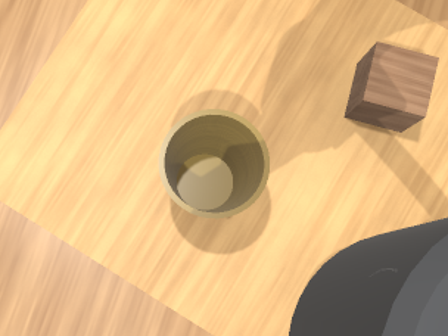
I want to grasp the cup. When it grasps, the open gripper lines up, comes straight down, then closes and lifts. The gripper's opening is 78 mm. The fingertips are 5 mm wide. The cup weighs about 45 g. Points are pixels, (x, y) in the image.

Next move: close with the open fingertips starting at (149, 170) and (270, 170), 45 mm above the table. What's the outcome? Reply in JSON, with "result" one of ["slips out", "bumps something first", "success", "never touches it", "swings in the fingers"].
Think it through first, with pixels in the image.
Way in: clear.
The fingers overlap it by 27 mm from their tips.
Width at the pads: 66 mm
Once gripped, the pads press on it head-on.
Weight: about 45 g
Center of mass: (208, 174), 1 mm horizontally from the middle of where it's gripped
The pads can hold that.
Answer: {"result": "success"}
